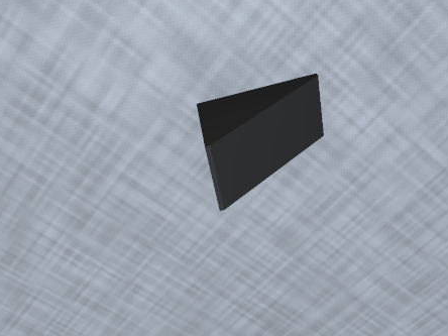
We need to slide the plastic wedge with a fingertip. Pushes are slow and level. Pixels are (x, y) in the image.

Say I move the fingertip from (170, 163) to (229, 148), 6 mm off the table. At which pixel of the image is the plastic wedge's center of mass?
(248, 137)

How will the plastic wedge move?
It slides, and turns counterclockwise by about 20° (seen from above).
